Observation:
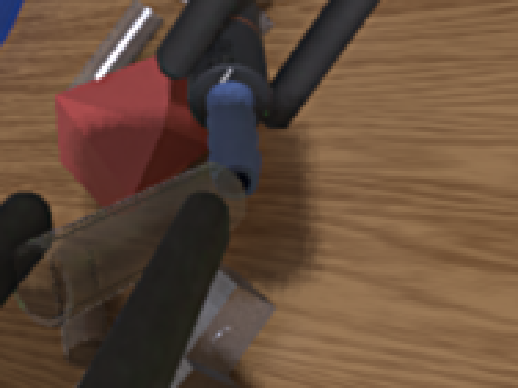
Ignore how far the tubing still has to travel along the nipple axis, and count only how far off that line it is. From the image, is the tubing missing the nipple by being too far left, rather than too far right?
Yes

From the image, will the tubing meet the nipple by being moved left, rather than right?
No

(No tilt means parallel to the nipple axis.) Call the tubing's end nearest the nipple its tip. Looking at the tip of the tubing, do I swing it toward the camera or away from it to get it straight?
Toward

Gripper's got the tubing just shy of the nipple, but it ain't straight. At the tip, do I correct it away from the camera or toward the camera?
Toward

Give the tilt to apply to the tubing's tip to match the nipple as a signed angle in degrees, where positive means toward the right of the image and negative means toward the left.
-38°
